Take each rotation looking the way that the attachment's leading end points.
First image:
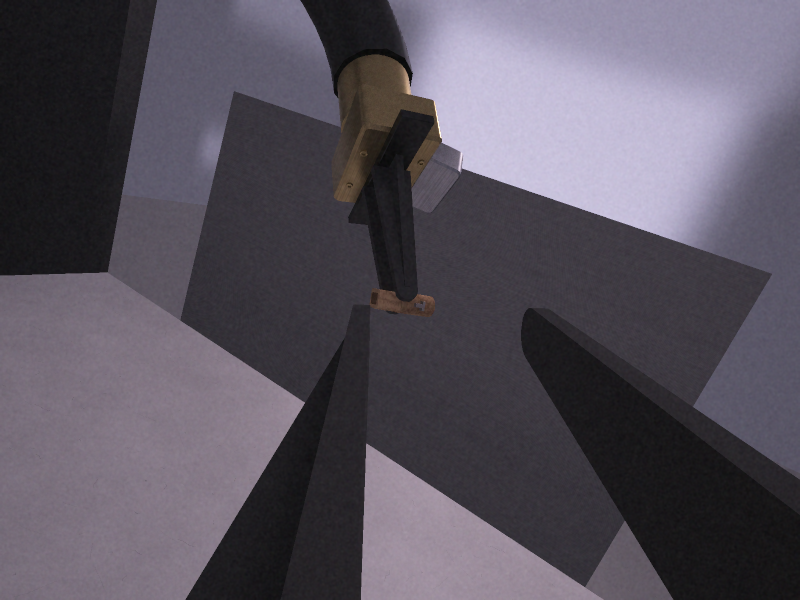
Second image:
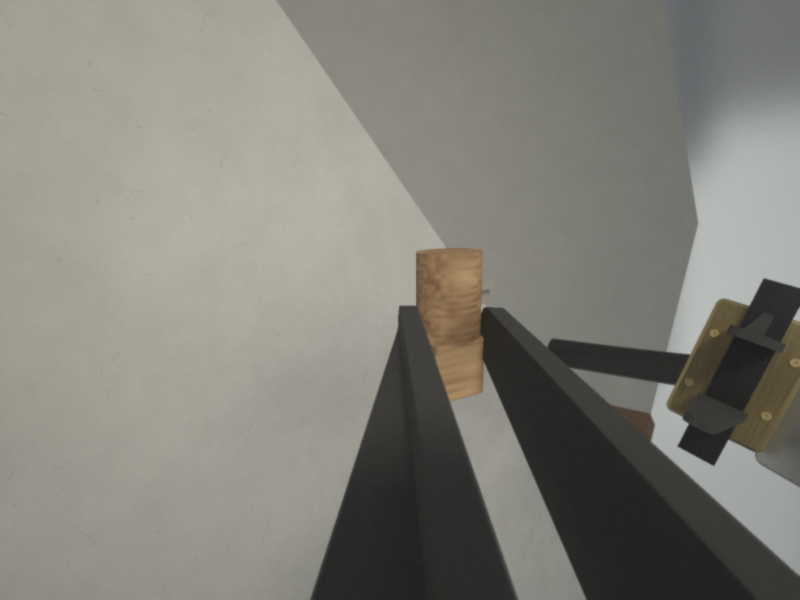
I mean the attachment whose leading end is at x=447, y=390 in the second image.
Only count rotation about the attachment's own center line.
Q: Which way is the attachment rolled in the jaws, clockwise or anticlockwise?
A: Anticlockwise
